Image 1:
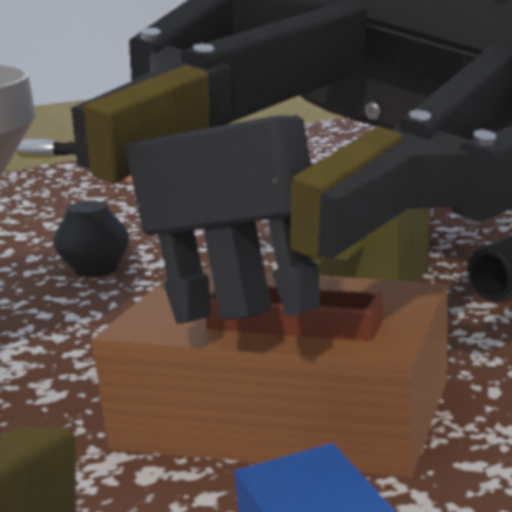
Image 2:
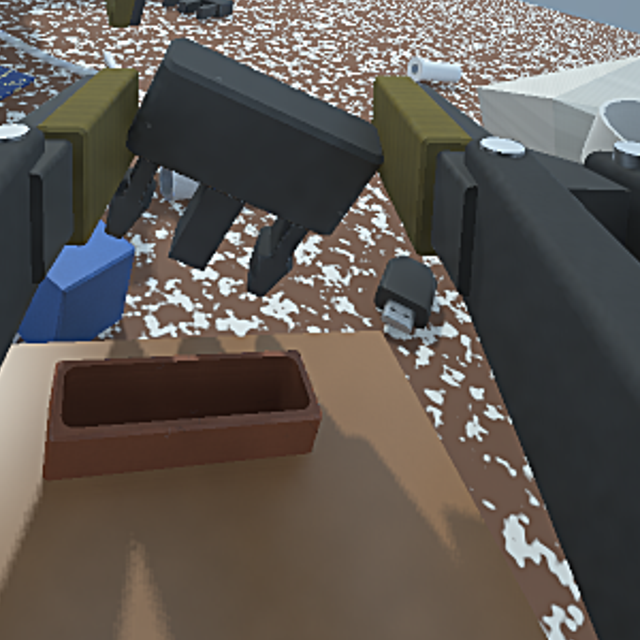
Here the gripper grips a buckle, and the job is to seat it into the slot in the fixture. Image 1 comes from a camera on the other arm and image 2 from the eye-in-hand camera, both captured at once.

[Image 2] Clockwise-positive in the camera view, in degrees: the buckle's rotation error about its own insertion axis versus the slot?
15.8°

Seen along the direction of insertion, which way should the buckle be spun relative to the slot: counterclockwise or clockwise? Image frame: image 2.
It should be spun counterclockwise.

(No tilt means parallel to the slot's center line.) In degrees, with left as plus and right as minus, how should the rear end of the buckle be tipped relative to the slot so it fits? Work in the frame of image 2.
+14.2°

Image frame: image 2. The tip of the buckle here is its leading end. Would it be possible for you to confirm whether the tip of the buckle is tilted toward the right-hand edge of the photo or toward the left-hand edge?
It is tilted toward the left-hand edge.

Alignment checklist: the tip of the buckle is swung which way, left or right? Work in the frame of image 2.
left

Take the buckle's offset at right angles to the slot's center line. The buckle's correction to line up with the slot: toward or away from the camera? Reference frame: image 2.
Toward

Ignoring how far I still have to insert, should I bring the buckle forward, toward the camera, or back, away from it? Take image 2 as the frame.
I should bring it forward.

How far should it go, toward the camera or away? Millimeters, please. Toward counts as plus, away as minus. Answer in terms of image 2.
+23 mm

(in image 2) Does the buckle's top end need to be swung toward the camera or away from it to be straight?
The top end needs to be swung away from the camera.

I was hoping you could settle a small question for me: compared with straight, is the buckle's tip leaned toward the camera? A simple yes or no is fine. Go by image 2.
No

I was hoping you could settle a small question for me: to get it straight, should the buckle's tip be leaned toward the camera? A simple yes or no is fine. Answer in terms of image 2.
Yes

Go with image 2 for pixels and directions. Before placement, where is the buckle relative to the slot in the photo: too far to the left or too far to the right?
It's too far to the left.

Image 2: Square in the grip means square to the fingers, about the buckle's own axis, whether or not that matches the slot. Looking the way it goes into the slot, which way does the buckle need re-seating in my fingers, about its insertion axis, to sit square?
Counterclockwise

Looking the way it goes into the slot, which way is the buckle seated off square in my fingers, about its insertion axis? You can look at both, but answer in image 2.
Clockwise
